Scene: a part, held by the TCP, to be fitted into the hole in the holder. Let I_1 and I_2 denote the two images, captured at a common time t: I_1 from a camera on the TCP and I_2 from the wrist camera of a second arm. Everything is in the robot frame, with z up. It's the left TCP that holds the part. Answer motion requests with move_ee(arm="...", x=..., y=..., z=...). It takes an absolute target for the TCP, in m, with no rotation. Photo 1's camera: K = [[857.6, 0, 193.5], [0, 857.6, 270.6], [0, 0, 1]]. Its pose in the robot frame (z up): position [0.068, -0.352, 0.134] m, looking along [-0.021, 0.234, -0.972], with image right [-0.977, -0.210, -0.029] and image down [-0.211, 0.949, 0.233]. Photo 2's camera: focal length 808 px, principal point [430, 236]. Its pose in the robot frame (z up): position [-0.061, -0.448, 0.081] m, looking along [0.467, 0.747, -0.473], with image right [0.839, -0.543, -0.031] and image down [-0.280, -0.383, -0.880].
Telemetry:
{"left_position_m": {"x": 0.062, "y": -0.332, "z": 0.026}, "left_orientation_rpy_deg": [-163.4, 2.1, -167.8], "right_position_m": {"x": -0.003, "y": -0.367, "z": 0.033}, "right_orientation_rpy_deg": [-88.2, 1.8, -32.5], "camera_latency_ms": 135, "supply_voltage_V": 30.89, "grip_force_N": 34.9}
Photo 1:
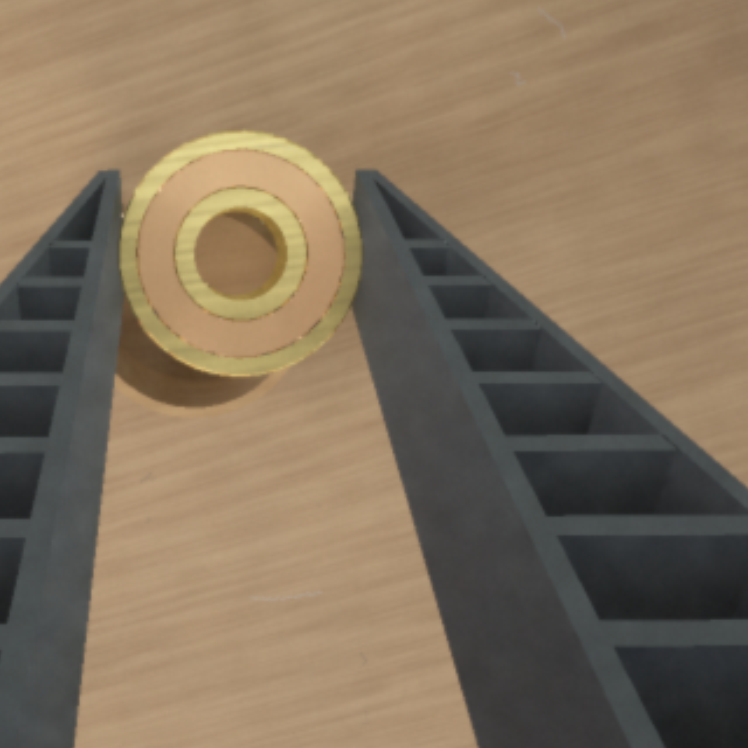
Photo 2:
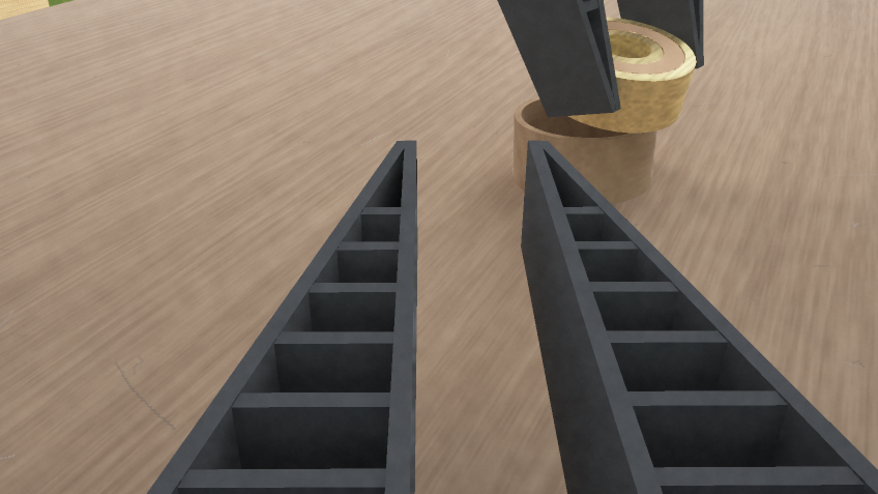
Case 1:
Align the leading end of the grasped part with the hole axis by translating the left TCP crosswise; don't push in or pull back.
move_ee(arm="left", x=0.066, y=-0.321, z=0.026)
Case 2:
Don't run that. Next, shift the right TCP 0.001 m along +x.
move_ee(arm="right", x=-0.002, y=-0.367, z=0.033)
